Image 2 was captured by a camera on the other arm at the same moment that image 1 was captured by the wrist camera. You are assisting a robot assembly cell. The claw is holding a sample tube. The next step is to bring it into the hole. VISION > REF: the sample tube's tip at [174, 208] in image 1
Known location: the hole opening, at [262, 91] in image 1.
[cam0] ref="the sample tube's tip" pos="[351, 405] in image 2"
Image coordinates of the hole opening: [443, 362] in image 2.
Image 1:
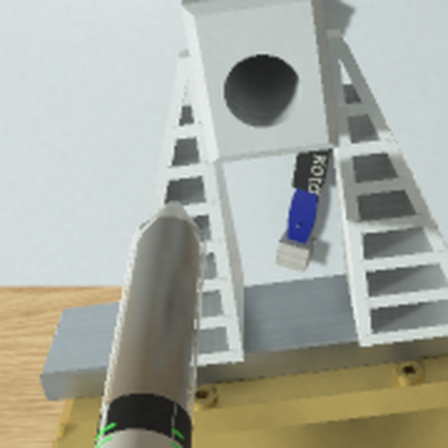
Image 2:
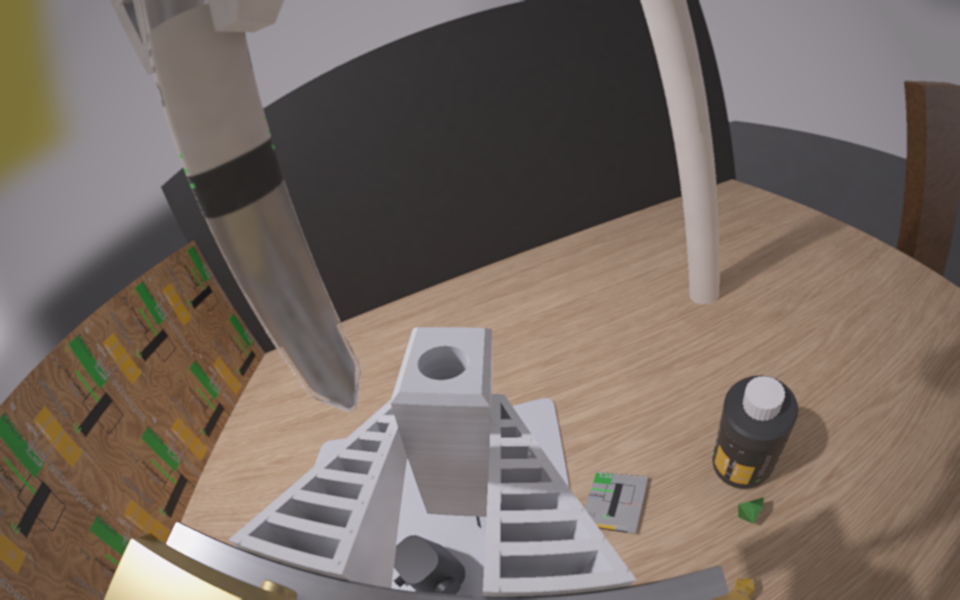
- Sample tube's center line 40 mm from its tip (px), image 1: [146, 417]
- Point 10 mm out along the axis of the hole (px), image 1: [264, 115]
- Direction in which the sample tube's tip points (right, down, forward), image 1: [0.04, -0.65, 0.76]
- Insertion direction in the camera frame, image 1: [0.03, -0.51, 0.86]
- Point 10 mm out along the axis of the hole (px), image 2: [438, 322]
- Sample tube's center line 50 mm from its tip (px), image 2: [217, 121]
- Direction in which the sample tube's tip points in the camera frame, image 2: [0.08, 0.75, 0.66]
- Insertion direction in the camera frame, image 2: [0.03, 0.85, 0.53]
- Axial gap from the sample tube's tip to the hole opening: 2.1 mm
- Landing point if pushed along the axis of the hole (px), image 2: [354, 413]
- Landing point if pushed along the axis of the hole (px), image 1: [175, 202]

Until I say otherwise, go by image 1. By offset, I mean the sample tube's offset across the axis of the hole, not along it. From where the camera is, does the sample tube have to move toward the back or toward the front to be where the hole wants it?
front

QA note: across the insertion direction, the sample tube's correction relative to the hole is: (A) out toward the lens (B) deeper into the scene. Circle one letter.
A

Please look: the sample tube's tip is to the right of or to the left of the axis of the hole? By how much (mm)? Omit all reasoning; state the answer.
Left, 11.1 mm

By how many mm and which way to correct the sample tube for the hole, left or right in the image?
11.1 mm right

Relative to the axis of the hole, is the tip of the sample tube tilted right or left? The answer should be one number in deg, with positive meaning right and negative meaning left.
0.0

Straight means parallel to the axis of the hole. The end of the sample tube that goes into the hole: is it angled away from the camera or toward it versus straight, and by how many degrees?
Toward the camera, 9.9°

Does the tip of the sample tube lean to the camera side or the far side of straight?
It leans to the camera side, by 9.9°.
